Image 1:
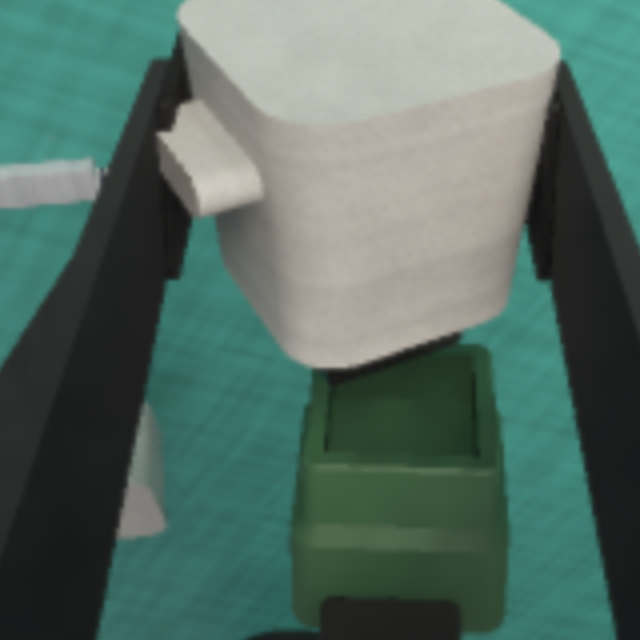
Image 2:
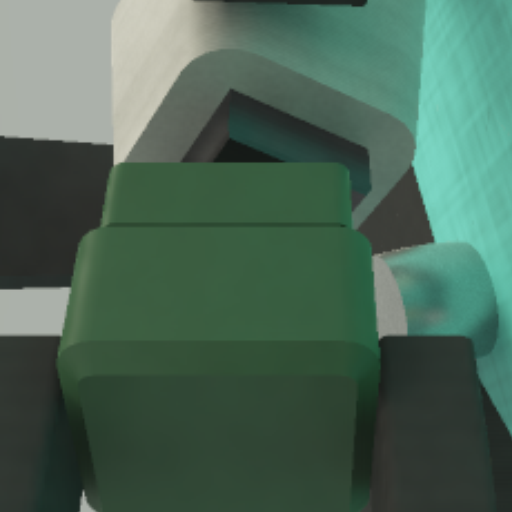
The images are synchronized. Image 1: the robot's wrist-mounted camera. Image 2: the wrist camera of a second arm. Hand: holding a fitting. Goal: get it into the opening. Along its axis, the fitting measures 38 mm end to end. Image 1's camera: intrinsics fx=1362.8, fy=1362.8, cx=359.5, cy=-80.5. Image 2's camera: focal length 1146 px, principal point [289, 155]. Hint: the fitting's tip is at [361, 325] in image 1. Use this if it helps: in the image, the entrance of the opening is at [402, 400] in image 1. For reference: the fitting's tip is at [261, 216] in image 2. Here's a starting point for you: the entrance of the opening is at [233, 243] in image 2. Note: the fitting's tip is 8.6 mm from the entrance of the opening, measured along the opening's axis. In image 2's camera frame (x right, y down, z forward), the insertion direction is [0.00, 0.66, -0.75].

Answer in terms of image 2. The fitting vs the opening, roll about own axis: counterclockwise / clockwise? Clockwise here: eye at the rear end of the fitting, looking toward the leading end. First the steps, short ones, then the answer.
Across its leading end, its midline runs from [193, 189] to [326, 242]
Matched to the opening, that would run from [185, 216] to [337, 216]
So it's rolled about 30° counterclockwise
So: Counterclockwise
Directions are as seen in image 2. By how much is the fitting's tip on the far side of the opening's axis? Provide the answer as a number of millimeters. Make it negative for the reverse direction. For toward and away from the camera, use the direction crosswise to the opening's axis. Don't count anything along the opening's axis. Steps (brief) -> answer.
Image 2: leading end at [261, 216], opening at [233, 243]
Image 1: leading end at [361, 325], opening at [402, 400]
Let g be the gap along the axis, d the offset away from image 2's camera, and s the offset to the right in image 2
s ≈ 2.8 mm
In image 2 it looks 3.0 mm out along the axis: 0.72 g - 0.69 d + 0.01 s = 3.0
In image 1 it looks -4.9 mm across the axis (right is positive): -1.0 d - 0.05 s = -4.9
Solving: g = 8.7 mm, d = 4.8 mm
So: +4.8
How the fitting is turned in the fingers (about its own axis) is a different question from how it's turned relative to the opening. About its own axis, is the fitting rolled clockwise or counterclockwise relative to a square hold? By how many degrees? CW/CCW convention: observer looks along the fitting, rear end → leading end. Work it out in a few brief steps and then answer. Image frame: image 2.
Across its leading end, its midline runs from [193, 189] to [326, 242]
Square in the fingers, that would run from [185, 214] to [337, 218]
So it's rolled about 27° counterclockwise
So: 27° counterclockwise
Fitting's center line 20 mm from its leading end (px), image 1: [362, 177]
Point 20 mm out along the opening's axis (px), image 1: [405, 257]
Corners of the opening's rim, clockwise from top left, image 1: [332, 349], [474, 354], [479, 457], [323, 451]
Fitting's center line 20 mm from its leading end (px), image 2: [264, 97]
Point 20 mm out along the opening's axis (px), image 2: [239, 112]
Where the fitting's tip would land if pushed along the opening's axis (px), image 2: [259, 277]
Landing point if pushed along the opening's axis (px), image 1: [361, 384]
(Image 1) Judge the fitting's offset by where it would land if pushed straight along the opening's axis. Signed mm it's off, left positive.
4.8 mm
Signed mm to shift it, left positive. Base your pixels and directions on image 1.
-4.8 mm
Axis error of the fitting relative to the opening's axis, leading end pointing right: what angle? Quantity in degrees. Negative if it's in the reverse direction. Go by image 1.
0
